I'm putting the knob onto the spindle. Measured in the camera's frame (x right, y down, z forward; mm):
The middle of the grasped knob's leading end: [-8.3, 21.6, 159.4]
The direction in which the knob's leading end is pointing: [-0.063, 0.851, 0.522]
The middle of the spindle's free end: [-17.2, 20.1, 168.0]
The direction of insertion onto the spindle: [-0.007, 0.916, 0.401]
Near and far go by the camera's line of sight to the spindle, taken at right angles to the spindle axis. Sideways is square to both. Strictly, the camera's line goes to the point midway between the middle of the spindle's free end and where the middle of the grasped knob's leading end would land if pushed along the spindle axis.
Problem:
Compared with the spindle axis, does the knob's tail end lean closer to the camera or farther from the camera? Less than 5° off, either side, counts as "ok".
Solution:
Closer

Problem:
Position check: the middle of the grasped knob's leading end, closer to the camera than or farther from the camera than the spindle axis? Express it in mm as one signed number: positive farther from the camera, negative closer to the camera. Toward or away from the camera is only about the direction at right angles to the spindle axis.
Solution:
-9.2

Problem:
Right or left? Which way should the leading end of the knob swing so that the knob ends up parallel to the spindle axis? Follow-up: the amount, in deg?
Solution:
3° right

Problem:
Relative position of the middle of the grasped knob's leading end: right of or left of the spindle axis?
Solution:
Right
